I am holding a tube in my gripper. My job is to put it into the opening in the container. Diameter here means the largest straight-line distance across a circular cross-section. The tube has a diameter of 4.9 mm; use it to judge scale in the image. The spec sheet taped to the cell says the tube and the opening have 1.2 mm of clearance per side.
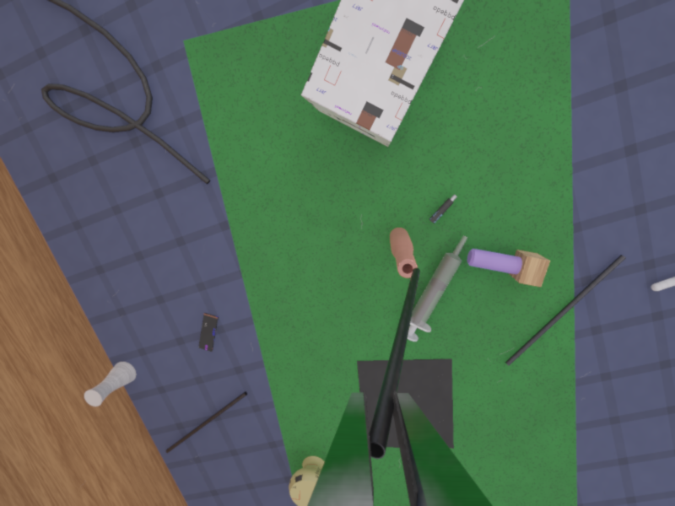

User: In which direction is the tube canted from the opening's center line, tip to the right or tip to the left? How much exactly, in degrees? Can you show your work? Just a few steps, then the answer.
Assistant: Tip at (416, 271)
50 mm back along its center line: (409, 300)
If it were straight, that would be at (426, 301)
The difference has a component of 16.1 px to the left
At about 2.04 px/mm, that's 16.1 / 2.04 = 7.9 mm
Its back end leans asin(7.9 / 50) = 9° that way, so its tip points to the right
Answer: 9° right
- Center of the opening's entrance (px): (407, 268)
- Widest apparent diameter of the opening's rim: 11 px
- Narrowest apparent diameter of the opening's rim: 10 px
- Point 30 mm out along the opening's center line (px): (411, 283)
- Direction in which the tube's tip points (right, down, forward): [0.28, -0.25, 0.93]
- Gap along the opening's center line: 12.8 mm
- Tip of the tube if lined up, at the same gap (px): (409, 274)
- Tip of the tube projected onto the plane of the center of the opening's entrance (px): (414, 265)
